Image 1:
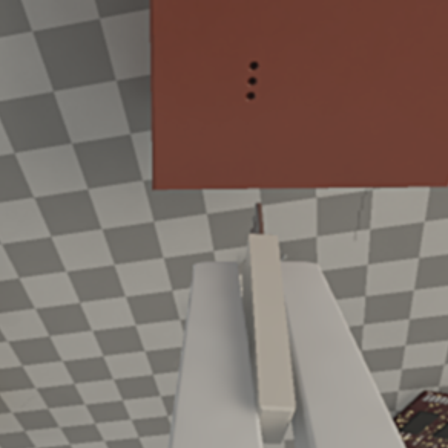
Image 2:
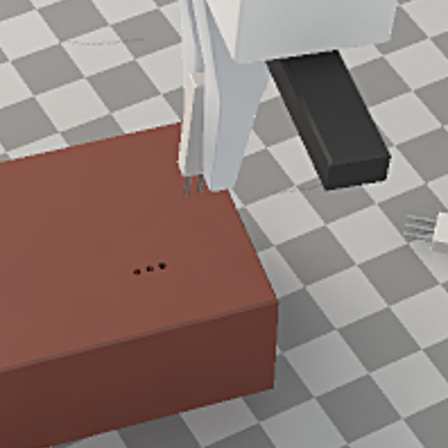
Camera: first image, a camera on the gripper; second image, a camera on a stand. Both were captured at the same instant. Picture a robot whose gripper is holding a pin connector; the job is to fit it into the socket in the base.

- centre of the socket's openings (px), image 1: (252, 81)
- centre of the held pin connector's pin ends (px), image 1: (255, 217)
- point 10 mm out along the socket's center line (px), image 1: (260, 117)
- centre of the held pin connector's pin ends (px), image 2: (199, 191)
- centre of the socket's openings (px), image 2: (149, 268)
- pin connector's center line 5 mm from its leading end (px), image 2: (202, 173)
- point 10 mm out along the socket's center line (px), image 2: (148, 234)
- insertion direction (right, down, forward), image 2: [-0.04, 0.56, 0.83]
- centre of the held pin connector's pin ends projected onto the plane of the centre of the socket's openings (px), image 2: (199, 260)
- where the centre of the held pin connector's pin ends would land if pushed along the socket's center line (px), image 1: (240, 136)
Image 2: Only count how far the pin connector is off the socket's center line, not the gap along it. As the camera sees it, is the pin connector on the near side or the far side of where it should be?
the far side
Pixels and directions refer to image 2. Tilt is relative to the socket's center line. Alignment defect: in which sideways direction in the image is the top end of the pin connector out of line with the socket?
Right
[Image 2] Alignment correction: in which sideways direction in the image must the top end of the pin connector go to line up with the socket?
Left
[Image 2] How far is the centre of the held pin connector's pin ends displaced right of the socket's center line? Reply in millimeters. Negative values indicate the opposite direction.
9.8
